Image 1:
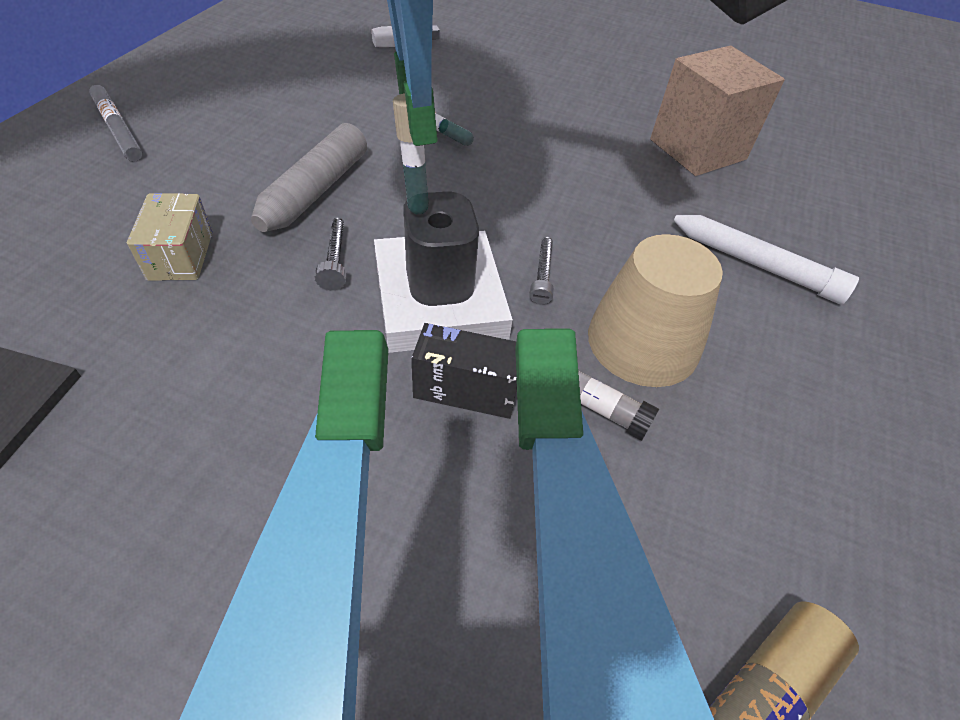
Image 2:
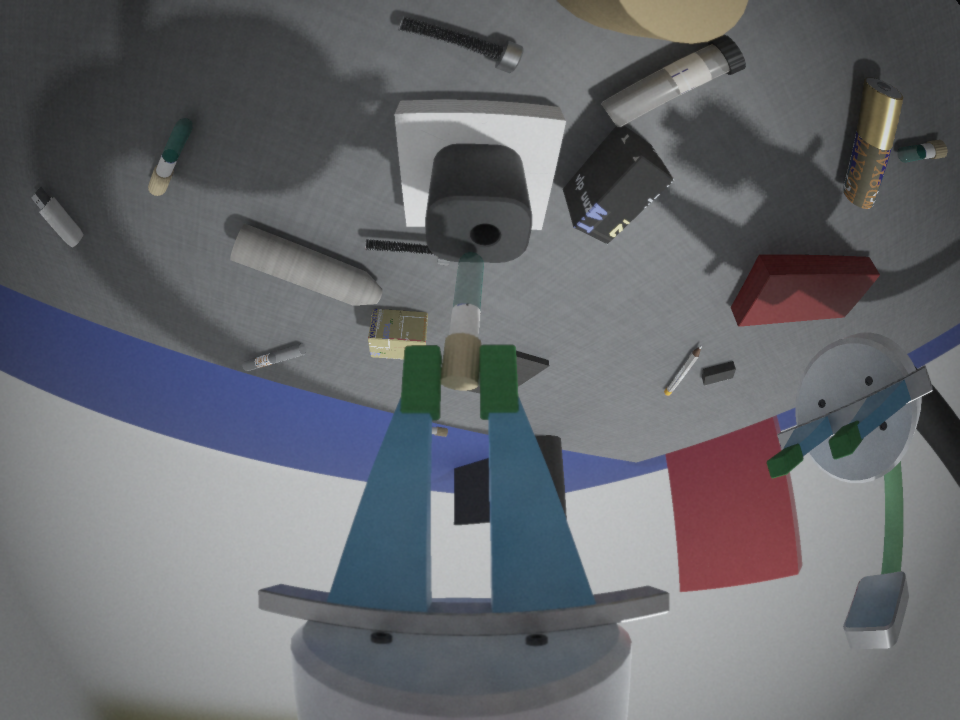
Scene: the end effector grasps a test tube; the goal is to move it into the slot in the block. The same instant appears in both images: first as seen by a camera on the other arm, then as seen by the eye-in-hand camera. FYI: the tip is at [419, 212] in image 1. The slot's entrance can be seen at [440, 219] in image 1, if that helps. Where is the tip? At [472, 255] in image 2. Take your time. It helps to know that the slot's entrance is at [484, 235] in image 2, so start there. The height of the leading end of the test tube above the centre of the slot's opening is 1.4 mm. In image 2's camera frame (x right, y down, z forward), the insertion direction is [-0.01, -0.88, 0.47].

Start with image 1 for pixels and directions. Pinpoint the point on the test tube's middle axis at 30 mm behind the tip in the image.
[412, 145]
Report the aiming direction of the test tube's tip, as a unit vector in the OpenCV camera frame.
[0.01, 0.67, 0.75]
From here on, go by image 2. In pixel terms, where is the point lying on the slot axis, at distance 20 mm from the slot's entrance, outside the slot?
[486, 280]
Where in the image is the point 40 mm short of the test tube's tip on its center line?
[461, 359]
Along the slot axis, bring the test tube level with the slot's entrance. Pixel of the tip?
[472, 252]
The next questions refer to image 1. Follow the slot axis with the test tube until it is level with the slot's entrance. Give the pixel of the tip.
[419, 215]
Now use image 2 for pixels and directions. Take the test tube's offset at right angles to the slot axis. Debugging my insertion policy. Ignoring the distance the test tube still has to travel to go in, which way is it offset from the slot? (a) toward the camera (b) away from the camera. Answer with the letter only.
b
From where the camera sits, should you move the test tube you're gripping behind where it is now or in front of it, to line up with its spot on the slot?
In front
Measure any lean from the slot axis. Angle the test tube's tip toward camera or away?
away
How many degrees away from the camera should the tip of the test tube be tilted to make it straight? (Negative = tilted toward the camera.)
3°
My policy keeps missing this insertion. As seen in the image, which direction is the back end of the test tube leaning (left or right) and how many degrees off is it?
Left, 5 degrees
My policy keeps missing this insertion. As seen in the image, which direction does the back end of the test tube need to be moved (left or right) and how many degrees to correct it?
Right, 5 degrees
